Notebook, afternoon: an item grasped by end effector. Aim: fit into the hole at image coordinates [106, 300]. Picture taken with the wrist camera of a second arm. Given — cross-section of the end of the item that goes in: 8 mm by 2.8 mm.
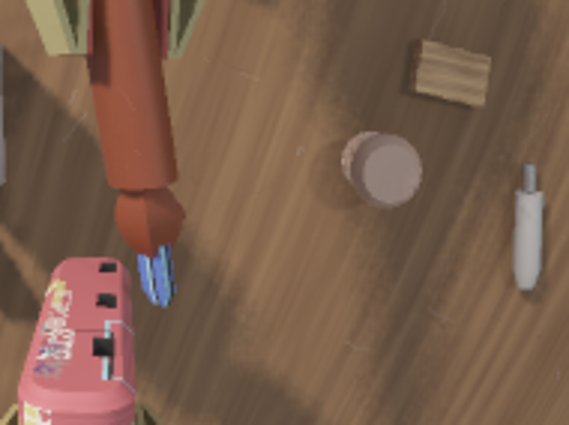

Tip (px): [160, 303]
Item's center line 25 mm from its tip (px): [144, 194]
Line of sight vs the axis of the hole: 71 degrees
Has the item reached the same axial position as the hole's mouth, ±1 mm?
Yes
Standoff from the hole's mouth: 0.000 m
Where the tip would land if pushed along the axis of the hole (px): [160, 304]
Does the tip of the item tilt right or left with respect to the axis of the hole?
Right
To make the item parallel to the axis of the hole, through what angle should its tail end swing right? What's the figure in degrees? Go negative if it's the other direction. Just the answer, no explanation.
10
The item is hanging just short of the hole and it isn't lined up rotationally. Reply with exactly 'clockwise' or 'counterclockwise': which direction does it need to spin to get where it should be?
clockwise
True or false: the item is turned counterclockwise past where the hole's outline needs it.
True
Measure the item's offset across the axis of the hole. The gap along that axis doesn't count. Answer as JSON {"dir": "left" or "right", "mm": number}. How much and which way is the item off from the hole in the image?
{"dir": "right", "mm": 12}
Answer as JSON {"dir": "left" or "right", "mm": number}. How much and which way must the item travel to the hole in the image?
{"dir": "left", "mm": 12}
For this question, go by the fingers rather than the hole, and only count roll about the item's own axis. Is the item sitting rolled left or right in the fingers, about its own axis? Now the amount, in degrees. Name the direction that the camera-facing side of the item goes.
Unclear from this view: somewhere between 12 degrees left and 27 degrees right. I'd look again from closer, or from another side.
